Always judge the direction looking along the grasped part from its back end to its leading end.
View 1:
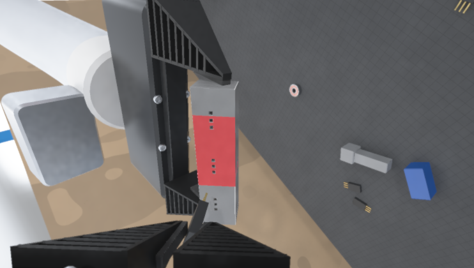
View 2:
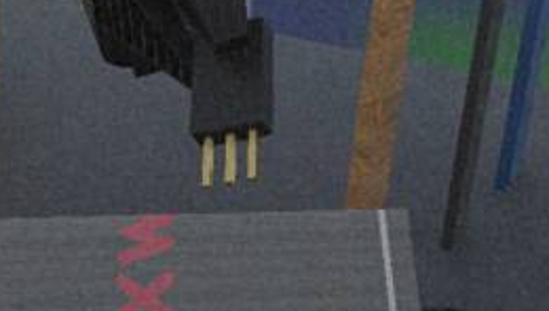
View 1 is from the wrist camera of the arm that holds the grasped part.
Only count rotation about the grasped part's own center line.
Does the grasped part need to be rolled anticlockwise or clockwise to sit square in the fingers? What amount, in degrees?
Anticlockwise, 23.3°
